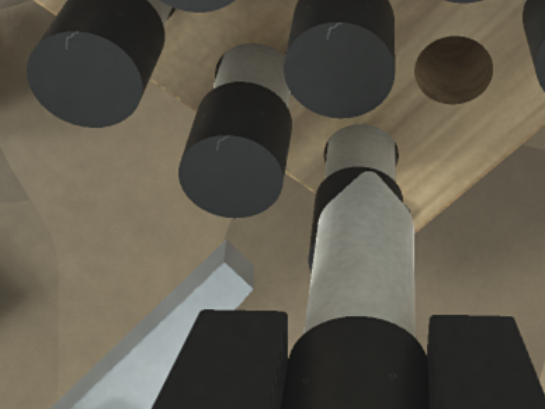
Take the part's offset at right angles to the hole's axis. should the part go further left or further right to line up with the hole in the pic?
further right
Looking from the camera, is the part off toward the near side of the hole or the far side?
Near side
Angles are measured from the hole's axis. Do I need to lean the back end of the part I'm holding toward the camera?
No.
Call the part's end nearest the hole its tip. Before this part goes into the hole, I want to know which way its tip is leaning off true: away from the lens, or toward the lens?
Away from the lens
